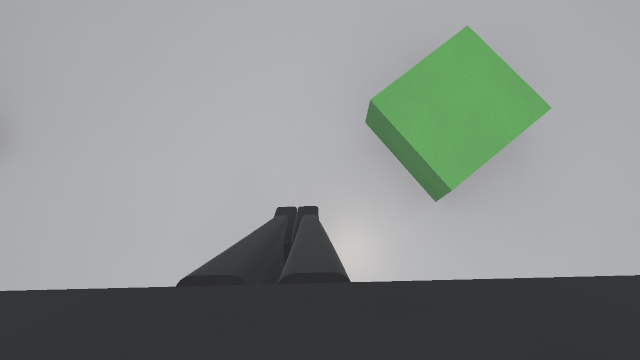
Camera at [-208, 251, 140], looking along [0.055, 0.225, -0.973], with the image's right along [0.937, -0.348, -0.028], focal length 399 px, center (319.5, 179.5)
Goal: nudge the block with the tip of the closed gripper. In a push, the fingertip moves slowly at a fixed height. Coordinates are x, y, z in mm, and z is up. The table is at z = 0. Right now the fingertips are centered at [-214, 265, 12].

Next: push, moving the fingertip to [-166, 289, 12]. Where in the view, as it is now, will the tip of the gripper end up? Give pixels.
[407, 120]

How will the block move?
It slides, and turns clockwise by about 25° (seen from above).
